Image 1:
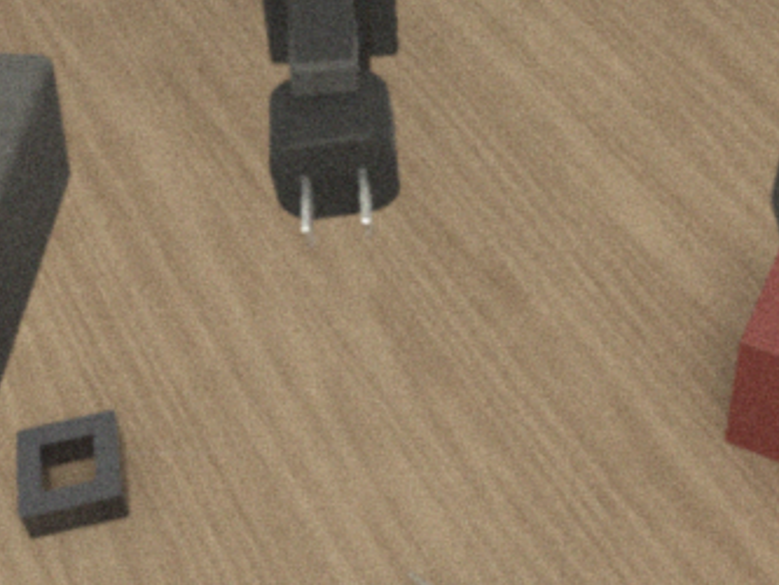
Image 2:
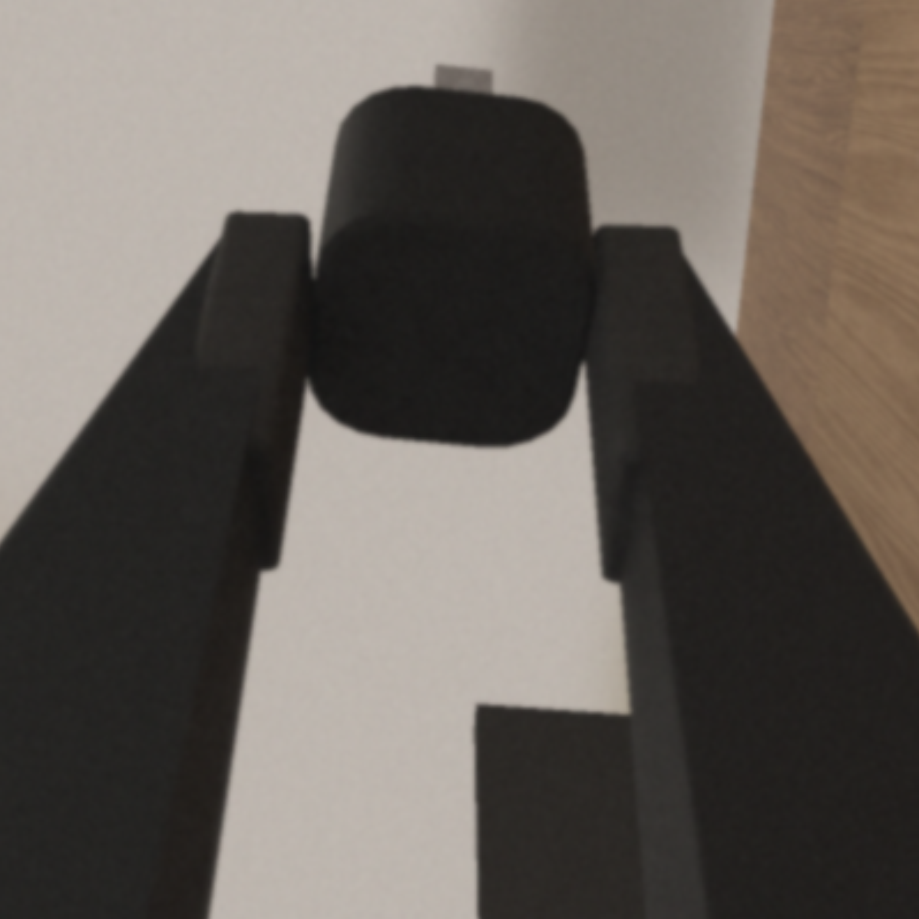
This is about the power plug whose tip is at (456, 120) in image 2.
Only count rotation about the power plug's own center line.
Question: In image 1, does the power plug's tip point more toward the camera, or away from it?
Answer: Toward
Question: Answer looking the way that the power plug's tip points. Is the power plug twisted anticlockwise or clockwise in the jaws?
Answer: Clockwise
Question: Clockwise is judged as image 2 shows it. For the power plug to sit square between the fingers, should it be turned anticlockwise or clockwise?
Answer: Anticlockwise
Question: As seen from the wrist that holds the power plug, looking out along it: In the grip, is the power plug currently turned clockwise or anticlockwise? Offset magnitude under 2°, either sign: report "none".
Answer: Clockwise
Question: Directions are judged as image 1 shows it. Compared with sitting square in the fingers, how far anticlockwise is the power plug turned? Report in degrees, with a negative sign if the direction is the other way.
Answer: +5
